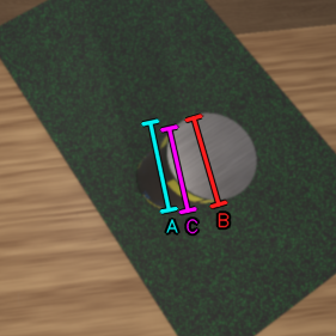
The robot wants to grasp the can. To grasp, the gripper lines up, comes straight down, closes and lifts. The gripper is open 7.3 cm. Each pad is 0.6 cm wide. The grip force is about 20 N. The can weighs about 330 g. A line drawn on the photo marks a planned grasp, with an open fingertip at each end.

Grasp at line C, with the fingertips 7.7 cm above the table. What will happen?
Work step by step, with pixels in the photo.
Open fingertips: [169, 128] and [187, 210]
Way in: clear.
The fingers overlap it by 4.5 cm from their tips.
Width at the pads: 6.4 cm
Once gripped, the pads press on it about 10° from head-on.
Weight: about 330 g
Center of mass: [184, 169], 1.2 cm horizontally from the middle of where it's gripped
The pads can hold that.
Answer: It's held firmly, and lifts cleanly.
